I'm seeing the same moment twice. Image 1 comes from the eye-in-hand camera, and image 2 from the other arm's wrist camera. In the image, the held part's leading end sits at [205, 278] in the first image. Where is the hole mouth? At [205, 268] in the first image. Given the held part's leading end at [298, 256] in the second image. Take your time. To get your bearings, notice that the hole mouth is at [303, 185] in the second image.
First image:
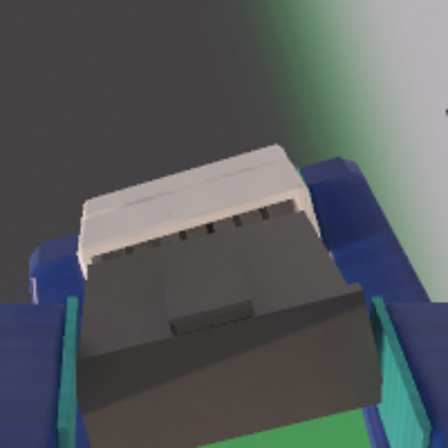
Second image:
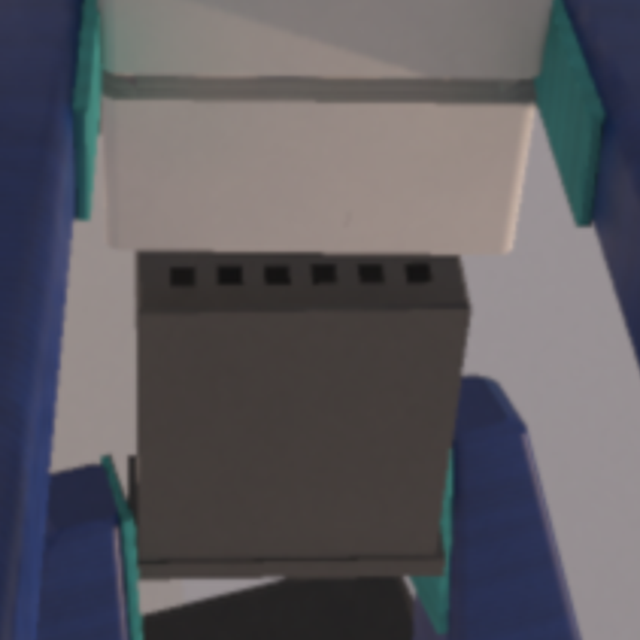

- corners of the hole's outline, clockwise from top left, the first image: [90, 257], [297, 196], [320, 280], [116, 338]
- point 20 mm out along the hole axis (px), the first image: [219, 330]
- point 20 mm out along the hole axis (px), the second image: [289, 396]
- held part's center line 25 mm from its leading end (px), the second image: [282, 495]
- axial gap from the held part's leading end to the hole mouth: 0.0076 m
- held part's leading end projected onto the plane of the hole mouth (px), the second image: [304, 171]
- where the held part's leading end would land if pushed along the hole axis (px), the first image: [201, 257]
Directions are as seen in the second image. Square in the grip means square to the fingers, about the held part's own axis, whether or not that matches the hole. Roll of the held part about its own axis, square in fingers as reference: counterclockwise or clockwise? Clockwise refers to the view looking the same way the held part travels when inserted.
counterclockwise
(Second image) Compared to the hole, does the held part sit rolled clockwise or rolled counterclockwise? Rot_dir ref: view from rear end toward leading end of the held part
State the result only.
clockwise
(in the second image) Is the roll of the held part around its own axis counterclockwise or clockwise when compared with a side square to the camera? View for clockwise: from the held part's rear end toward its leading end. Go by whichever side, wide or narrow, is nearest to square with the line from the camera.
clockwise
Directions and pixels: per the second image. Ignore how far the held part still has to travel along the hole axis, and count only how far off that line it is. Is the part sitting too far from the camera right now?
Yes
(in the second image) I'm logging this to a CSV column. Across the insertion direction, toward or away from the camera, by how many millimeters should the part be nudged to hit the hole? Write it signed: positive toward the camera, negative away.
1.2
